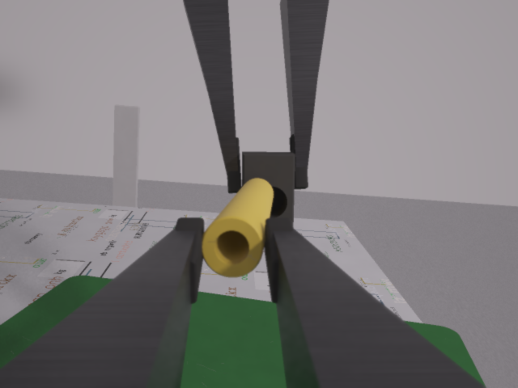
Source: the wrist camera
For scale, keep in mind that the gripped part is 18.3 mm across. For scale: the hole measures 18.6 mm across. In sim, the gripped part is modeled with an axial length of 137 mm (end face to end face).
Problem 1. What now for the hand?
Swing the gripped part's back end 5.6° right, pivoting on its tip. Move the gripped part 8.2 mm right and 5.2 mm down in the image. Then guide it straight in.

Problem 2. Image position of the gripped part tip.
(257, 194)

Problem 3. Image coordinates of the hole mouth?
(271, 202)

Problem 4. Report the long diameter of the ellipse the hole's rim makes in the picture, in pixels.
32 px

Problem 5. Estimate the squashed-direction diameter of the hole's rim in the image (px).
31 px

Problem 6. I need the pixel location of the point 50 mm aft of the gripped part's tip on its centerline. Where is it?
(251, 206)

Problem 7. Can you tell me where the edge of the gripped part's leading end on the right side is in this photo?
(273, 194)

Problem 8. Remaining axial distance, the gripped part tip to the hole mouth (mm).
Hard to tell when looking along the axis: about 0 to 8 mm. A look from the side would help.

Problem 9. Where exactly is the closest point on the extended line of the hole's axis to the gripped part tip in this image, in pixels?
(271, 203)

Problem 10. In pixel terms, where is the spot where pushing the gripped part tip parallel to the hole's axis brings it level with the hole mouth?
(257, 193)
